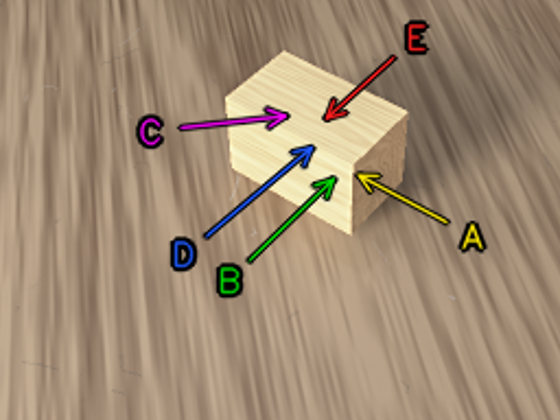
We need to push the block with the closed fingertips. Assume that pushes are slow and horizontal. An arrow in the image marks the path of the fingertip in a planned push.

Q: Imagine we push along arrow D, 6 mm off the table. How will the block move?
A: It slides, and turns clockwise by about 50° (seen from above).
